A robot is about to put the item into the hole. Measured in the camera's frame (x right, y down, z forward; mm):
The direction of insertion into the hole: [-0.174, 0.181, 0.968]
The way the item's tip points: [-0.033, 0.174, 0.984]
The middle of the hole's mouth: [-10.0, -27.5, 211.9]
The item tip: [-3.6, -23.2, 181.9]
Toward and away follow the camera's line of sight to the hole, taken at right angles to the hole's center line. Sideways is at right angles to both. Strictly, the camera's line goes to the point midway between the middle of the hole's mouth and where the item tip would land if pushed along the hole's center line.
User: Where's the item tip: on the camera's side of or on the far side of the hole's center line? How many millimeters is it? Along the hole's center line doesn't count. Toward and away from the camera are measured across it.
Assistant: camera's side, 8 mm

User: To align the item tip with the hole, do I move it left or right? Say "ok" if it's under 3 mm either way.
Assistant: left

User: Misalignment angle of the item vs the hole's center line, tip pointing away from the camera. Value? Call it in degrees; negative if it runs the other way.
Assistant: 4

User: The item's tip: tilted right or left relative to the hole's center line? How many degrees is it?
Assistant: right, 7°
